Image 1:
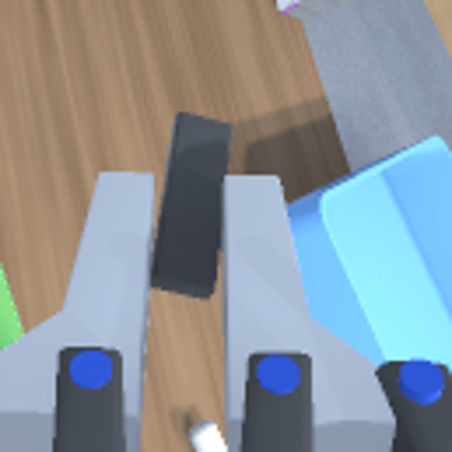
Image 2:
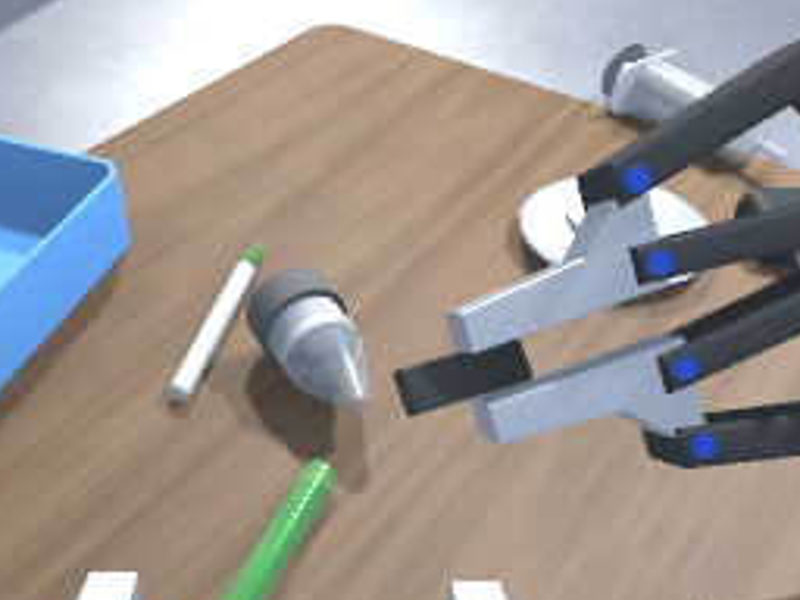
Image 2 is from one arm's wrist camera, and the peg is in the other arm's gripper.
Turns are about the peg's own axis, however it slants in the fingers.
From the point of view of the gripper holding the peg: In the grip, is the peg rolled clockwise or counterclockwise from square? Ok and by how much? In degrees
clockwise, 14 deg
